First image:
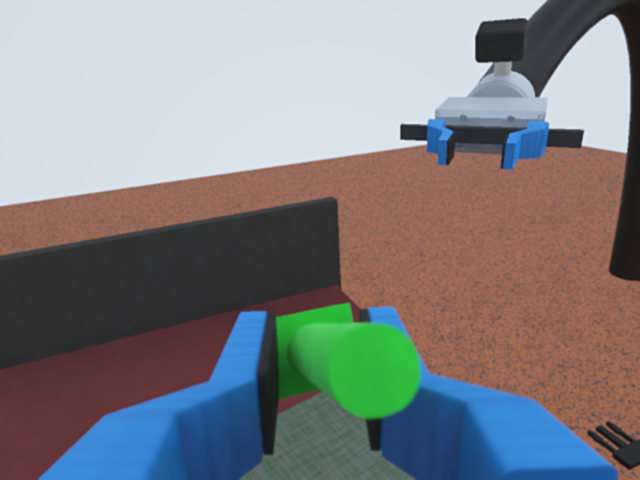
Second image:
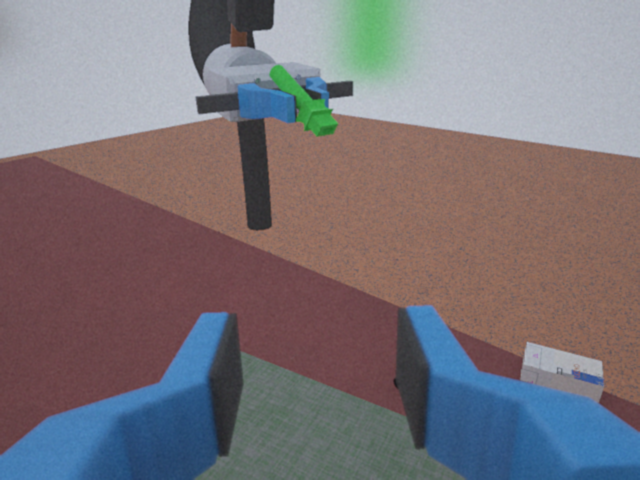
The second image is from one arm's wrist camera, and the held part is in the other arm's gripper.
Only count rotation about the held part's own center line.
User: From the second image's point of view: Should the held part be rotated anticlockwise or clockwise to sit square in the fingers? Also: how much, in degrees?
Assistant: Anticlockwise, 9.8°
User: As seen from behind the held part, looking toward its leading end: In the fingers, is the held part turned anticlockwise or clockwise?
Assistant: Anticlockwise
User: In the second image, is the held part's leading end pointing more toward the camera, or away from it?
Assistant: Toward
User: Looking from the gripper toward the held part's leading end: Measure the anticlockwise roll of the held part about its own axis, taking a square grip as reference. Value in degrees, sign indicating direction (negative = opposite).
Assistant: +9.8
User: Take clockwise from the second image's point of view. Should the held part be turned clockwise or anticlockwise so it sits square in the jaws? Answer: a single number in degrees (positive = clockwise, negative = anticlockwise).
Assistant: -9.8
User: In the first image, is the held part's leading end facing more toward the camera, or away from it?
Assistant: Away
